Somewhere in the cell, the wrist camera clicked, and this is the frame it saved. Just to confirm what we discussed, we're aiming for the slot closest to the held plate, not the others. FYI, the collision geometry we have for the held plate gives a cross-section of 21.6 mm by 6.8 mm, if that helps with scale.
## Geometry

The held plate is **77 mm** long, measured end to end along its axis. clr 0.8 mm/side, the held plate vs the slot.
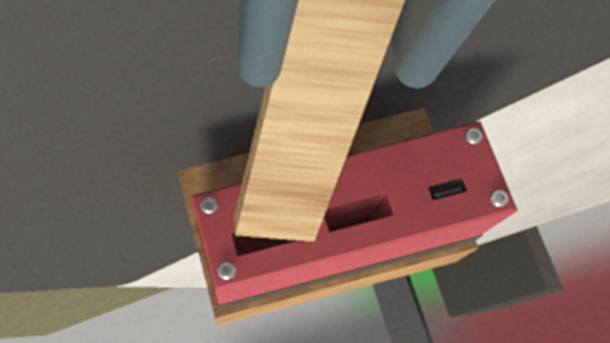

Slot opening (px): (266, 236)
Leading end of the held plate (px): (273, 229)
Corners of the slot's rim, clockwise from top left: (230, 233), (295, 216), (303, 239), (237, 257)
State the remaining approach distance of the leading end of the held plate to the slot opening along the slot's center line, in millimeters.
Unclear when looking along the axis: probably 29 to 53 mm. A side view would help.
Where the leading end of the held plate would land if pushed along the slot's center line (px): (267, 261)
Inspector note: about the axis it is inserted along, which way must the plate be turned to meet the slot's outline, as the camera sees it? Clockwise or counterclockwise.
counterclockwise
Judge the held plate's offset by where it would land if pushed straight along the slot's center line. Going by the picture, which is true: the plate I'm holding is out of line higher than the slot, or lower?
lower
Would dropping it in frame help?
No
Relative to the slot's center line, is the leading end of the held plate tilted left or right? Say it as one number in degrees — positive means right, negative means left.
-10
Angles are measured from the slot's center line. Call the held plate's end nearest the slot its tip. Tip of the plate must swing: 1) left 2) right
2
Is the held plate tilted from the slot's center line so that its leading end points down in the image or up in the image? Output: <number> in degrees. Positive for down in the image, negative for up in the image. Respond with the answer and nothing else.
29
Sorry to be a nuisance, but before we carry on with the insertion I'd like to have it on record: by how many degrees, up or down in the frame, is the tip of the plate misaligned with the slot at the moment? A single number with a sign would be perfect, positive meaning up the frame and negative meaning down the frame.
-29°
